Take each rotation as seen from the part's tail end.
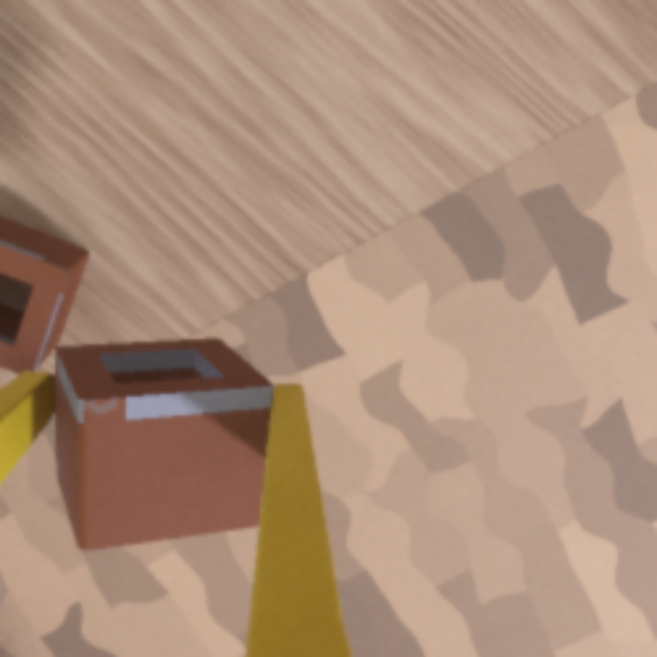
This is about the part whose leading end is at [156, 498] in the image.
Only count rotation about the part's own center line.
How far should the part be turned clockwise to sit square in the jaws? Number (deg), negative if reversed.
22
